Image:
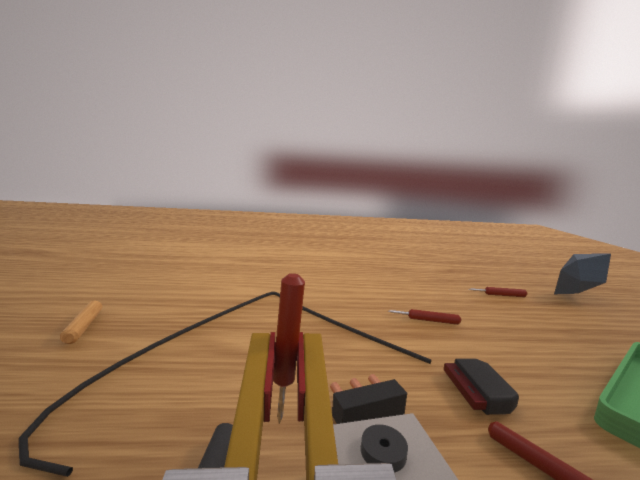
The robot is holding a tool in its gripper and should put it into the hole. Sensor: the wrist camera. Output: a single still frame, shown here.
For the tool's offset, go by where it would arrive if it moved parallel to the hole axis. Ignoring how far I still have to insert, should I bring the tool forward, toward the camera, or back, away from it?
I should bring it forward.
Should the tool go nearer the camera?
Yes
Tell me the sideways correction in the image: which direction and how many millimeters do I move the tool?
Right, 40 mm
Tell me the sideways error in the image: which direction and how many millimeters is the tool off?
Left, 40 mm
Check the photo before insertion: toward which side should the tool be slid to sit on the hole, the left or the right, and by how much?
The right, 40 mm
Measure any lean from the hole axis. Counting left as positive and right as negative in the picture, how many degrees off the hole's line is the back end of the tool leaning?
-3°
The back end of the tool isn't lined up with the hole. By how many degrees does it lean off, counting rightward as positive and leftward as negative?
+3°
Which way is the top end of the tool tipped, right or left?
It's tipped right.
